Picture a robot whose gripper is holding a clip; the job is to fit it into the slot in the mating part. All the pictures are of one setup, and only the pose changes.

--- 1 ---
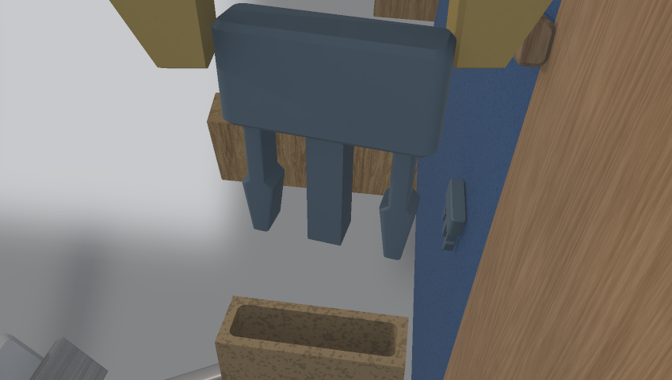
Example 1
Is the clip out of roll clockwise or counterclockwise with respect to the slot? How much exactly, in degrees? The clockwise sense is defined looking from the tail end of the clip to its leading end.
clockwise, 8°
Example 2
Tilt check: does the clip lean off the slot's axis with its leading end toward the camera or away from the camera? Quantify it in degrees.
away, 1°
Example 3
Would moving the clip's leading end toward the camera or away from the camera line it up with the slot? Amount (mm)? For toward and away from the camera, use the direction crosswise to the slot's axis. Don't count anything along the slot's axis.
toward, 8 mm
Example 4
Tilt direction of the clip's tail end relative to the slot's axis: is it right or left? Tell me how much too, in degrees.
right, 1°
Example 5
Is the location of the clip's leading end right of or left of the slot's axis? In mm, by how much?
right, 3 mm
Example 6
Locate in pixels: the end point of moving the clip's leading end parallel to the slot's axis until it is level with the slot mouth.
(329, 298)

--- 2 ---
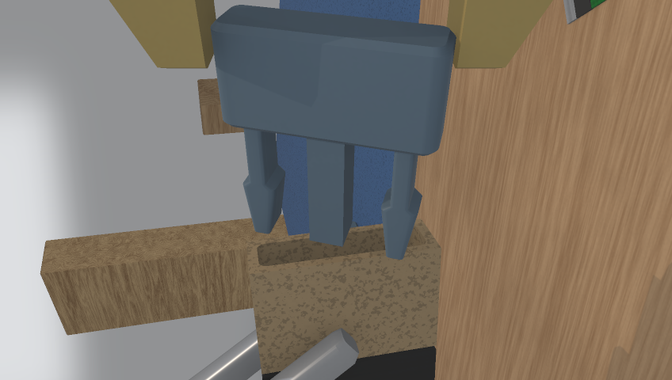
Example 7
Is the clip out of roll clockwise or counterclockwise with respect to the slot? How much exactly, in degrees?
clockwise, 27°
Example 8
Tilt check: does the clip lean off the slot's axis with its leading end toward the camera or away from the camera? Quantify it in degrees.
away, 12°
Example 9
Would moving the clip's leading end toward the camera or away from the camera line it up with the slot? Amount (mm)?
away, 3 mm
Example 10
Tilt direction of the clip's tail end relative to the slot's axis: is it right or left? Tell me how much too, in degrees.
right, 2°
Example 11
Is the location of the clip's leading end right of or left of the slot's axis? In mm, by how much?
left, 2 mm
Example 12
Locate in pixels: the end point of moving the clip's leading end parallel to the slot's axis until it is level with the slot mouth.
(332, 252)

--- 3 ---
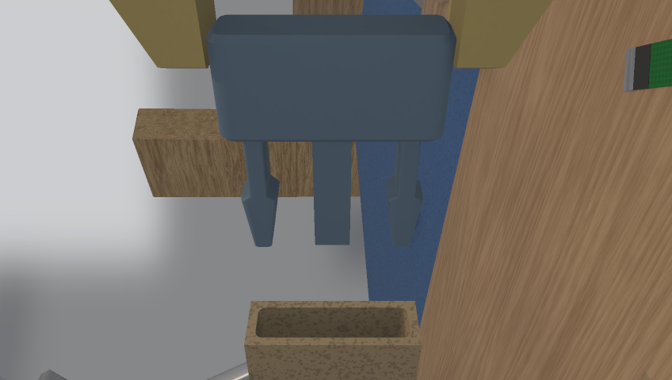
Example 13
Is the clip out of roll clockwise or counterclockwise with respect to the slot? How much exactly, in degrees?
0°
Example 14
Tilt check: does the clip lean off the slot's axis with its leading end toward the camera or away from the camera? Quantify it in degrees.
0°
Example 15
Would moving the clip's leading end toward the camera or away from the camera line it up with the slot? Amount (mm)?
0 mm
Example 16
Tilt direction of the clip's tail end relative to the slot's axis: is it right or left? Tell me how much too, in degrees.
0°
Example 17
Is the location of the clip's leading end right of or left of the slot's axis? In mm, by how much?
0 mm
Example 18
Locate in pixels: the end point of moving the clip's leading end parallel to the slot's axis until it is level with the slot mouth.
(332, 322)

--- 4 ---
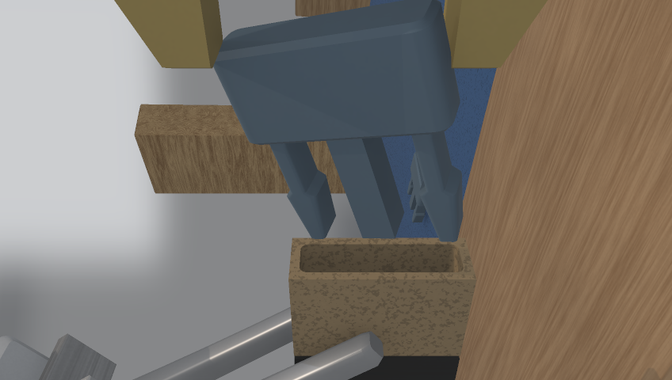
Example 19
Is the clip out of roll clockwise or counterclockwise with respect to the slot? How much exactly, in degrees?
clockwise, 20°
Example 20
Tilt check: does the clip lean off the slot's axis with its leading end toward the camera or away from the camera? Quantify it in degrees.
away, 2°
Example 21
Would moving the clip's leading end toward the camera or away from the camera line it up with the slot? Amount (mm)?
away, 3 mm
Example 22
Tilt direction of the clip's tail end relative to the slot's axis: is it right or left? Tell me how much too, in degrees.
left, 17°
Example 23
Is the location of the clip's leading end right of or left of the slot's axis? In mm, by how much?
0 mm
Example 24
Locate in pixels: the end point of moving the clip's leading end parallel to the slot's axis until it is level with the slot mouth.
(381, 269)

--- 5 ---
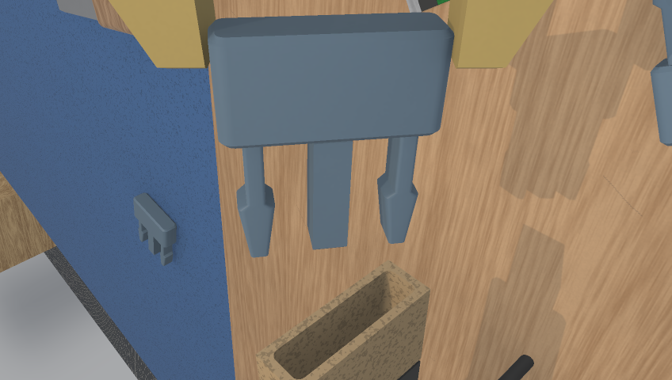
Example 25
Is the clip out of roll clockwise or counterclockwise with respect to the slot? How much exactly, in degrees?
clockwise, 33°
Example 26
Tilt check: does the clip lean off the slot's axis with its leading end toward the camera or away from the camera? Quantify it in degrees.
toward, 2°
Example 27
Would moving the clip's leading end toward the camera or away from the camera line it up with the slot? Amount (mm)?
toward, 5 mm
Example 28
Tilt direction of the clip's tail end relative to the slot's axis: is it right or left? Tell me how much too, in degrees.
right, 2°
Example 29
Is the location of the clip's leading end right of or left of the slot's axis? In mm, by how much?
left, 4 mm
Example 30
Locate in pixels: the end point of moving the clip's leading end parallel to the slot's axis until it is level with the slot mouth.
(328, 301)

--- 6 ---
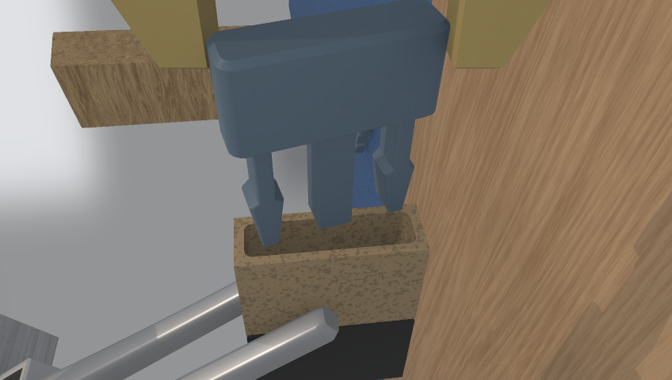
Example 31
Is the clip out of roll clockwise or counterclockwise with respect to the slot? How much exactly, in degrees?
counterclockwise, 13°
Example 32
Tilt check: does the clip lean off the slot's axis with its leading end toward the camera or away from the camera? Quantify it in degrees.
0°
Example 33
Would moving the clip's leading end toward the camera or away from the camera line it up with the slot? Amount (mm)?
toward, 4 mm
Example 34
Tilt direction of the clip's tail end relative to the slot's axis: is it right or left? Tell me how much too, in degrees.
0°
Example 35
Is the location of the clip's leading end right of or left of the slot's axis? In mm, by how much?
0 mm
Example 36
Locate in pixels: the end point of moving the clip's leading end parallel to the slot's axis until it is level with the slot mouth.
(329, 219)

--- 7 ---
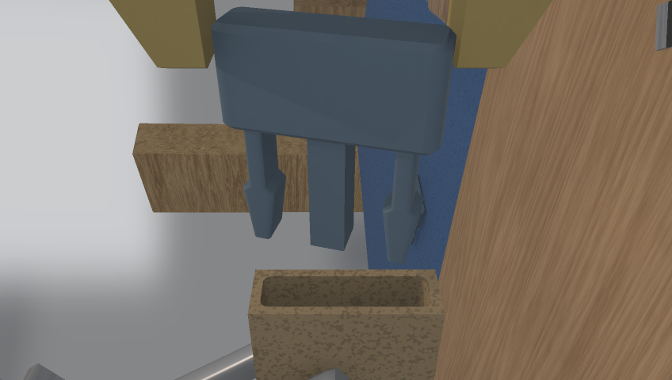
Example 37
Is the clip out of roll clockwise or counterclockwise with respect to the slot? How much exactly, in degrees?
clockwise, 16°
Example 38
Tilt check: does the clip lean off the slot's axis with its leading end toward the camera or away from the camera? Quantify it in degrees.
0°
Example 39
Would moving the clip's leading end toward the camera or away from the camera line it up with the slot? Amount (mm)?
toward, 2 mm
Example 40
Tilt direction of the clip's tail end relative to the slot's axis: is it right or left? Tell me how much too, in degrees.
0°
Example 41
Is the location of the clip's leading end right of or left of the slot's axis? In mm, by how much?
left, 3 mm
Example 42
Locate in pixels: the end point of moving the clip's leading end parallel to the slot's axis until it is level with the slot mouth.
(332, 282)

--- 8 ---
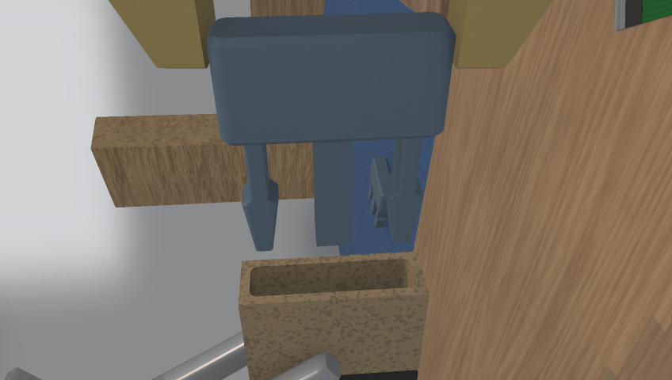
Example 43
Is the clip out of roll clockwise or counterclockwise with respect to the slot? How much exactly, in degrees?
0°
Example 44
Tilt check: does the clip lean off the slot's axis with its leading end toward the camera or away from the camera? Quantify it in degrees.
0°
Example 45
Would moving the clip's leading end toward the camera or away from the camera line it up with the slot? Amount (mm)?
0 mm
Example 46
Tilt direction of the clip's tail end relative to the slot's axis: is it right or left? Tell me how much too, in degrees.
0°
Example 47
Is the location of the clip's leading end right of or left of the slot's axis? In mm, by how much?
0 mm
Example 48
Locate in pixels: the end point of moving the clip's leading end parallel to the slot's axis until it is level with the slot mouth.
(332, 277)
